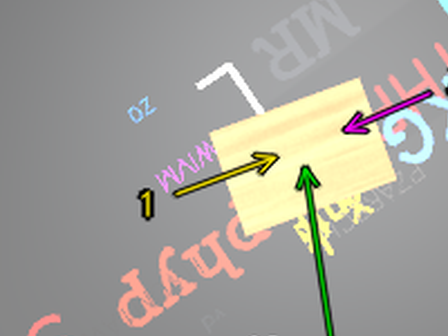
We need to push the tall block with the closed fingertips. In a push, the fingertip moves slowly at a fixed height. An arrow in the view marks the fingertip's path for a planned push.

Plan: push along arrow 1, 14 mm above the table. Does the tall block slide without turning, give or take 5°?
Yes.
